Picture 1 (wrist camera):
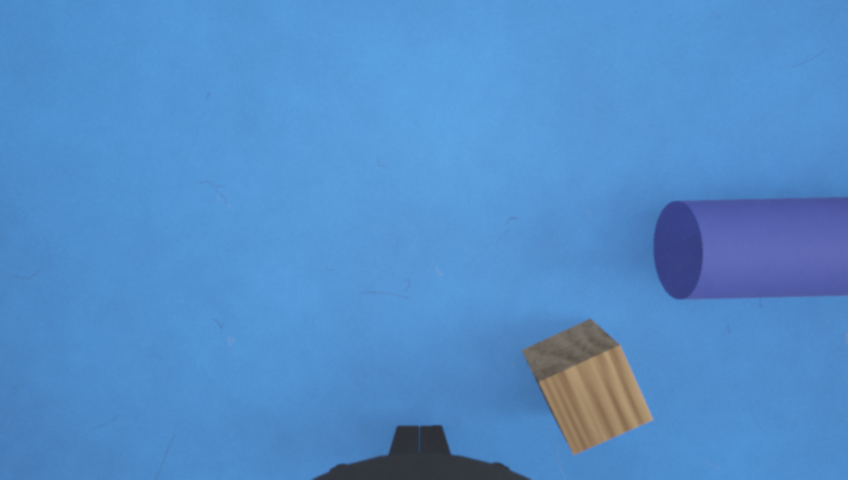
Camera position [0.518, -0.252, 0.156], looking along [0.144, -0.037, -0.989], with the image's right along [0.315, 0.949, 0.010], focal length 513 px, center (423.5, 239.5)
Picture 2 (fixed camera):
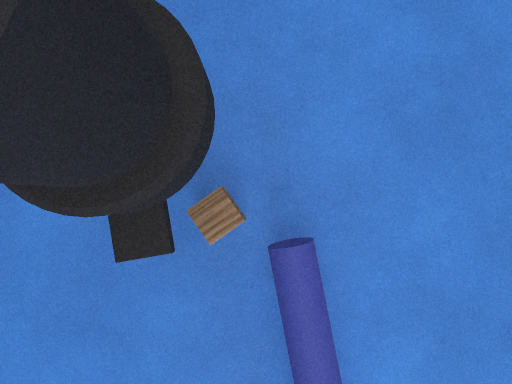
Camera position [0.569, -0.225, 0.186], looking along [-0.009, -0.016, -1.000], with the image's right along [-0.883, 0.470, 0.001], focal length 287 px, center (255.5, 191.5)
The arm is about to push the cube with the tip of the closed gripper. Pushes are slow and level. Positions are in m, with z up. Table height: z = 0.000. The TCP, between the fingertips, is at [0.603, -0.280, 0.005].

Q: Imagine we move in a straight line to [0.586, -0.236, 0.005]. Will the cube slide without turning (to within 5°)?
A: No

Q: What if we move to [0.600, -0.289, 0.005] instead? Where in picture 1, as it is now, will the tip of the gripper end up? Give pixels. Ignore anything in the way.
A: [389, 449]

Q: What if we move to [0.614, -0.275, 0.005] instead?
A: [444, 475]
